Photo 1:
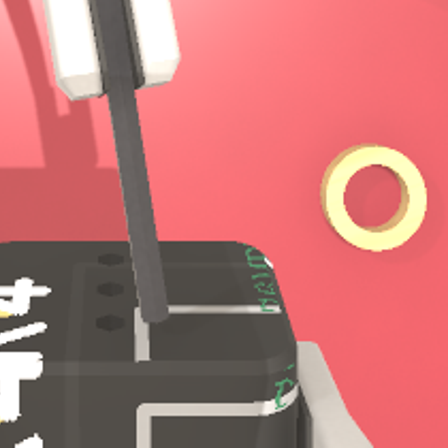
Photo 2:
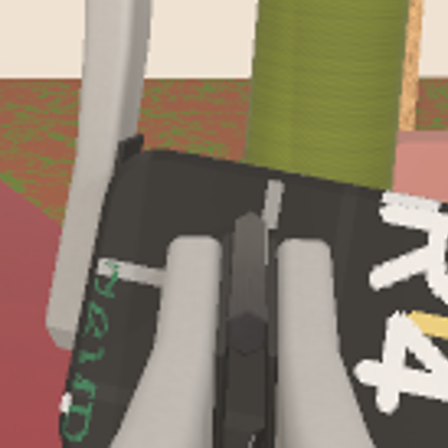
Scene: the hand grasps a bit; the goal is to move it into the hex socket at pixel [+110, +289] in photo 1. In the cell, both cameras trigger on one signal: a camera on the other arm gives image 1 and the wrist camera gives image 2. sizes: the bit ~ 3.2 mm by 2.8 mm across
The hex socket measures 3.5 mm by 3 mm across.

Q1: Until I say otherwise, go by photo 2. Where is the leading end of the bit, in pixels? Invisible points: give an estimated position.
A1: (250, 229)

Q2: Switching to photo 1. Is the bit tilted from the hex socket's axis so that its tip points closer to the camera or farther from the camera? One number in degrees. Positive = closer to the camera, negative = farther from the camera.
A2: 8

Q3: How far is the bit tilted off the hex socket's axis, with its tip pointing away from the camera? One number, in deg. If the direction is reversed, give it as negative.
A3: -8

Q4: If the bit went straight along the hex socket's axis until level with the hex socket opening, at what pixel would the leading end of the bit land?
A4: (155, 337)

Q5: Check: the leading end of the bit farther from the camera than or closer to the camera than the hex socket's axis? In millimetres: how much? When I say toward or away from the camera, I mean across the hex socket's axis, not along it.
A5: 10.2 mm closer

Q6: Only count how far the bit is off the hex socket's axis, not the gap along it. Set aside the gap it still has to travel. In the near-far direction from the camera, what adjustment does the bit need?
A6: Move it farther from the camera.

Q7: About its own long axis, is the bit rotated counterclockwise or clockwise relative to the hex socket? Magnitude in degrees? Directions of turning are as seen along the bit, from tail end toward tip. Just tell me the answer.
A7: 7° counterclockwise

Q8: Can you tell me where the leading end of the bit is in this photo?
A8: (155, 318)

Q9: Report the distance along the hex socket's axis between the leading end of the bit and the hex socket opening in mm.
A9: 2.1 mm

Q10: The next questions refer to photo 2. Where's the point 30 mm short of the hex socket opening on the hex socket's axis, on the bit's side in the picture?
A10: (238, 395)

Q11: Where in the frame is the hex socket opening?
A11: (282, 357)

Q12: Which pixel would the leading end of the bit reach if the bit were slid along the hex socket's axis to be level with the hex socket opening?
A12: (252, 229)

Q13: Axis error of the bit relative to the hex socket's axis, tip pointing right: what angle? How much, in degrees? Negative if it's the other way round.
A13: -7

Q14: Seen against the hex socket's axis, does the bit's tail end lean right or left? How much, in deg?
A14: 7° right
